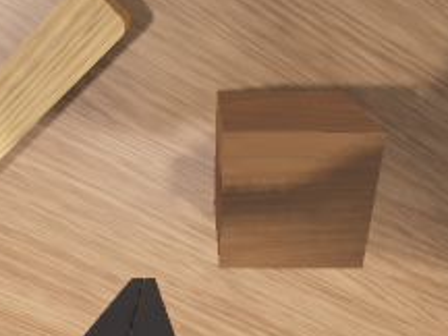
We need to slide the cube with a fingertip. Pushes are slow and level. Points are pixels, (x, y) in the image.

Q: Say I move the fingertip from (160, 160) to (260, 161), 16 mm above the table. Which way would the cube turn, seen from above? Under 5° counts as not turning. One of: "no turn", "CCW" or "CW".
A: no turn
